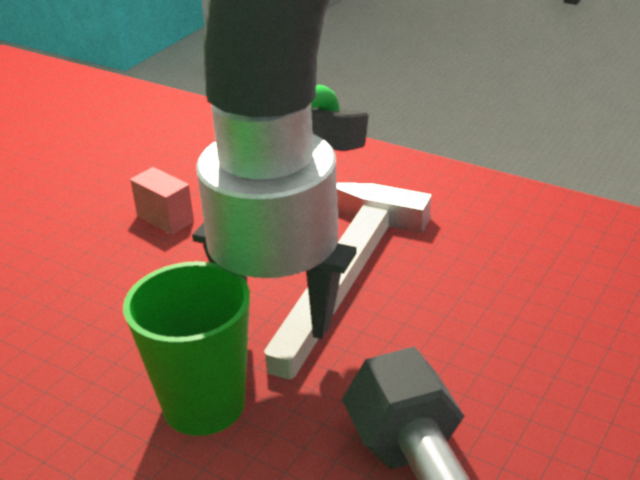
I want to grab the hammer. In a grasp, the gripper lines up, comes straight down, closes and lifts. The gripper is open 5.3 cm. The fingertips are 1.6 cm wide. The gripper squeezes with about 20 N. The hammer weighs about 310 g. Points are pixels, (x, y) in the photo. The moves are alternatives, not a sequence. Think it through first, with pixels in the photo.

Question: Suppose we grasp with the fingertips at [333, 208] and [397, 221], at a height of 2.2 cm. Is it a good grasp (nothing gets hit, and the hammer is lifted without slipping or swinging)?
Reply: Way in: clear.
Between the pads: nothing. They close 0.5 cm short of it.
Answer: No.

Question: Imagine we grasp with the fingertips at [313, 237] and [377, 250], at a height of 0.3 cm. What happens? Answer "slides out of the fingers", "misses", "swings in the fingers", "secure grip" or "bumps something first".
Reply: Way in: clear.
The fingers overlap it by 1.4 cm from their tips.
Width at the pads: 2.3 cm
Once gripped, the pads press on it head-on.
Weight: about 310 g
Center of mass: [378, 214], 3.6 cm horizontally from the middle of where it's gripped
The pads can hold that.
Answer: secure grip

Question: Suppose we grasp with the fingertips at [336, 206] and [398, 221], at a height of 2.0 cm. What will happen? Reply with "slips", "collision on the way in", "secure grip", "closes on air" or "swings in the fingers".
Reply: Way in: clear.
Between the pads: nothing. They close 0.4 cm short of it.
Answer: closes on air

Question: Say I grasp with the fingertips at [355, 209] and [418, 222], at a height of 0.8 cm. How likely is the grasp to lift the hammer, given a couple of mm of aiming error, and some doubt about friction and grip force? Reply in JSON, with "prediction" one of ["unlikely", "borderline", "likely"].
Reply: Way in: a finger hits the hammer at [358, 190].
Answer: {"prediction": "unlikely"}

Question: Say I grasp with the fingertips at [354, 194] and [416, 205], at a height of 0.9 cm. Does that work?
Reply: Way in: a finger hits the hammer at [414, 196].
Answer: No
